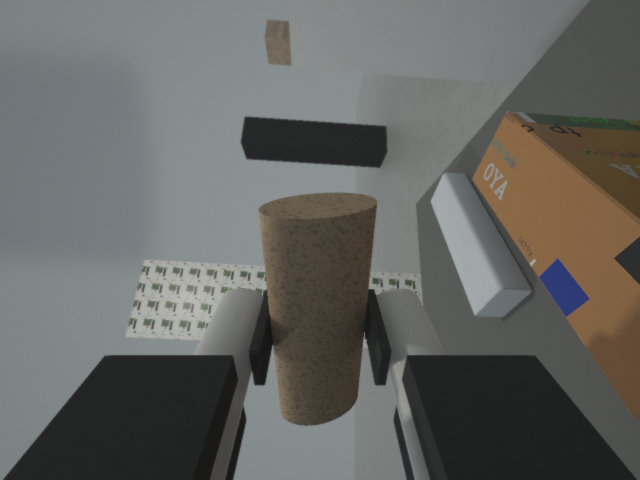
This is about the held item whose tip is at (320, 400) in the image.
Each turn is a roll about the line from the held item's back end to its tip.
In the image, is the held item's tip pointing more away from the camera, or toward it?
away
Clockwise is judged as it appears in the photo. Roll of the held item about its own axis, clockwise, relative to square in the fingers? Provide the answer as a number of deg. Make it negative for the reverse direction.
-17
